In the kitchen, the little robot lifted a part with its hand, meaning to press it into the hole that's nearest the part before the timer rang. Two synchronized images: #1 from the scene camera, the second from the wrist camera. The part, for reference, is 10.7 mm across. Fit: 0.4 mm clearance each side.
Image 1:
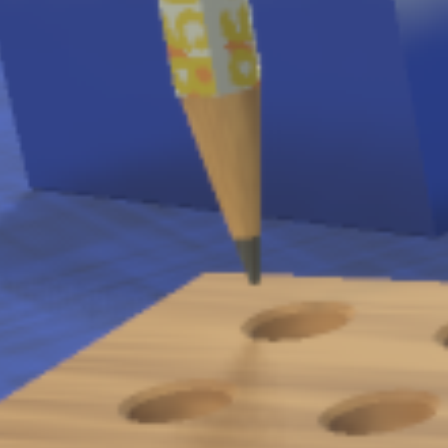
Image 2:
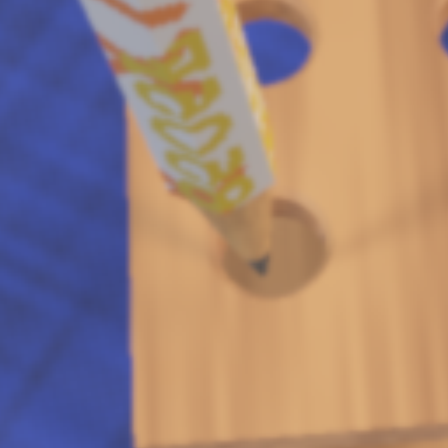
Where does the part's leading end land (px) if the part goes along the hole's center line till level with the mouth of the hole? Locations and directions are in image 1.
[261, 317]
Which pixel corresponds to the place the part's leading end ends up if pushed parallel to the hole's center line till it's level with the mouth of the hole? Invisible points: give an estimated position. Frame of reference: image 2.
[267, 288]
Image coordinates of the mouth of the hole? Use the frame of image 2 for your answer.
[270, 242]
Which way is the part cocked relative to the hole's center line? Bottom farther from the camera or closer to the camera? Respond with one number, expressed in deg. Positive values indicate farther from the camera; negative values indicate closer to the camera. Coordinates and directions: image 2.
0
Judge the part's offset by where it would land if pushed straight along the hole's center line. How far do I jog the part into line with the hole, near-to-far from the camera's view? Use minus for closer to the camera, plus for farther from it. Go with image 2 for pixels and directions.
+5.1 mm
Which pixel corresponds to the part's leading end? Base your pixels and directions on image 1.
[254, 283]
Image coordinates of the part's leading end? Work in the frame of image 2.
[262, 270]
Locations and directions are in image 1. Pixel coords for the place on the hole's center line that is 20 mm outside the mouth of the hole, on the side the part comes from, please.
[265, 151]
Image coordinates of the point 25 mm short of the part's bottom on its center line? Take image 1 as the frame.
[215, 67]
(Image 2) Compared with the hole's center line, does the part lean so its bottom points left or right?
right
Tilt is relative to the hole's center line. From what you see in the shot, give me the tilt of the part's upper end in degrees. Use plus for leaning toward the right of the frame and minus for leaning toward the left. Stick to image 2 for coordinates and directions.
-3°
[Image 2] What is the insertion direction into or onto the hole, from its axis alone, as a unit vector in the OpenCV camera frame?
[-0.05, 0.32, 0.94]
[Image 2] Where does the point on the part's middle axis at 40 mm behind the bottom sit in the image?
[180, 53]
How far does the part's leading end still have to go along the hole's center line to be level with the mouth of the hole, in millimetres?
4.1 mm
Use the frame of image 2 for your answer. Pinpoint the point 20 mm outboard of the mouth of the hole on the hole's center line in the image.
[246, 145]
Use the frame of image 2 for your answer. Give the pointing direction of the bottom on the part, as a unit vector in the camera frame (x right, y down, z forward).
[-0.01, 0.31, 0.95]
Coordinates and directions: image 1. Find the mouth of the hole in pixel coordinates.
[298, 320]
